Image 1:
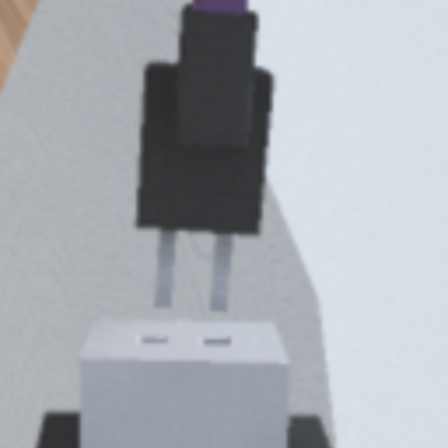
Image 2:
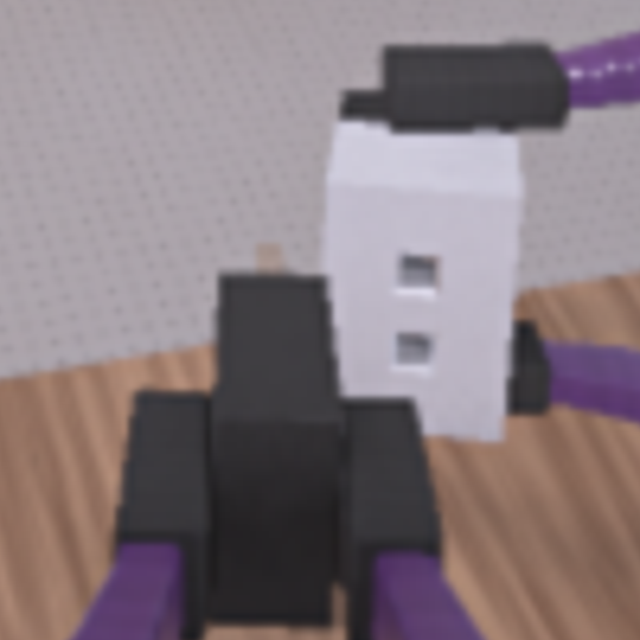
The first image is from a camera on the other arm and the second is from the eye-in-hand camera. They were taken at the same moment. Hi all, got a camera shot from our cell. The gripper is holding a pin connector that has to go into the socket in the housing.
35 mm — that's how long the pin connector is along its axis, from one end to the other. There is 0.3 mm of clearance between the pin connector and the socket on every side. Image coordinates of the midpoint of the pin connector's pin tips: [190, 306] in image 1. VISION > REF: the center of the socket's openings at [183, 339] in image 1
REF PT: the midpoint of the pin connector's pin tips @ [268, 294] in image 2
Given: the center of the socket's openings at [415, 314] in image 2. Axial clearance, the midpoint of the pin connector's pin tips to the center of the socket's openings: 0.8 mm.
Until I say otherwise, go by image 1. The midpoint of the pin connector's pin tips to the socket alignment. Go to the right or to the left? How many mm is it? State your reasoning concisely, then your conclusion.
Leading end at [190, 306], socket at [183, 339]
Gap along the axis ≈ 0.8 mm
Pushed straight in, it lands at [190, 311]
Its miss has a component of 6.7 px to the right
Scale that way ≈ 7.29 px/mm
Offset = 6.7 / 7.29 = 0.9 mm
So: 0.9 mm left

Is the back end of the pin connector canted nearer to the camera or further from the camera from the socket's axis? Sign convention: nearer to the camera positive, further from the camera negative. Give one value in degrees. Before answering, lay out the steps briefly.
If it were straight, the pin connector would be seen about 75° from end-on
It's seen about 68° from end-on
Its back end leans 75 - 68 = 7° nearer to the camera, so its leading end points further from the camera
So: 7

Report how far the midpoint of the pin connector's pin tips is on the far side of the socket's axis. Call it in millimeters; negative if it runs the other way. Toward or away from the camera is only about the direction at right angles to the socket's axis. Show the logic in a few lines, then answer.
Image 1: leading end at [190, 306], socket at [183, 339]
Image 2: leading end at [268, 294], socket at [415, 314]
Let g be the gap along the axis, d the offset away from image 1's camera, and s the offset to the right in image 1
s ≈ 0.9 mm
In image 1 it looks 4.7 mm out along the axis: 0.95 g + 0.3 d = 4.7
In image 2 it looks -13.4 mm across the axis (right is positive): -1.0 d + 0.02 s = -13.4
Solving: g = 0.7 mm, d = 13.4 mm
So: 13.4
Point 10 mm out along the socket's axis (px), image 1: [184, 263]
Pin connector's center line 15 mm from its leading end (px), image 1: [197, 207]
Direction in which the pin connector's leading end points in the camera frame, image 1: [-0.05, 0.97, 0.25]
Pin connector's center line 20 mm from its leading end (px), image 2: [271, 412]
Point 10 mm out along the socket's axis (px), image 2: [412, 375]
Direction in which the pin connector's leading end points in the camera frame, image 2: [0.05, -0.26, 0.96]
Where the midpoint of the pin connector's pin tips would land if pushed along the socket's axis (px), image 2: [268, 290]
